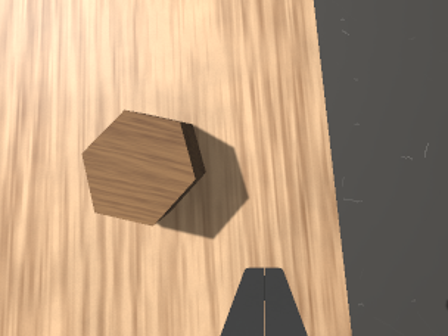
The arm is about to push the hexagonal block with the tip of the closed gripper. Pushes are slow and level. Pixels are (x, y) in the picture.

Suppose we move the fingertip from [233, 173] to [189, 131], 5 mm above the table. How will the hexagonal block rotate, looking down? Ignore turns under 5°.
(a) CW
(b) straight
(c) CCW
c
